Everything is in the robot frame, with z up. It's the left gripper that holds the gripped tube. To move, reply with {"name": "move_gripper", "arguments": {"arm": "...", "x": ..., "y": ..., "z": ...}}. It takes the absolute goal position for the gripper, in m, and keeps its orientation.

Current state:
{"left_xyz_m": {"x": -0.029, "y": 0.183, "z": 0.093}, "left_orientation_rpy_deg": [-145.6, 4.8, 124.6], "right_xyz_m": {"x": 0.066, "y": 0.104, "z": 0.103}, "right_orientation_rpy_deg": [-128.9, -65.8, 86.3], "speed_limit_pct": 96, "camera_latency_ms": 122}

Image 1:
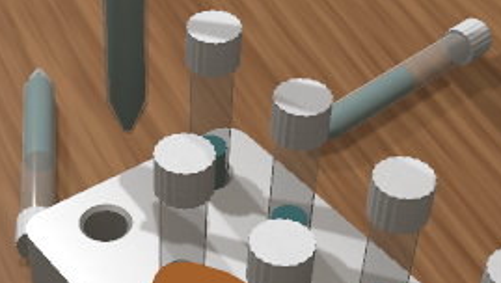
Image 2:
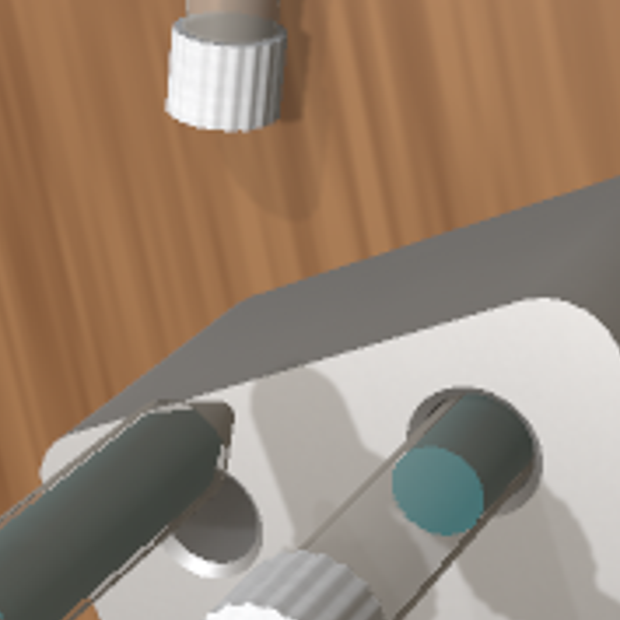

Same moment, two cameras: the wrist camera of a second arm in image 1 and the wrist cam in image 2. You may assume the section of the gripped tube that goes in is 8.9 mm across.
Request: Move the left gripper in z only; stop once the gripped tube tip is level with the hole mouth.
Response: {"name": "move_gripper", "arguments": {"arm": "left", "x": -0.029, "y": 0.183, "z": 0.082}}

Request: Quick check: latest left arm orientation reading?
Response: [-145.6, 4.8, 124.6]

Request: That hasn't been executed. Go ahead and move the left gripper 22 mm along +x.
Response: {"name": "move_gripper", "arguments": {"arm": "left", "x": -0.007, "y": 0.183, "z": 0.093}}
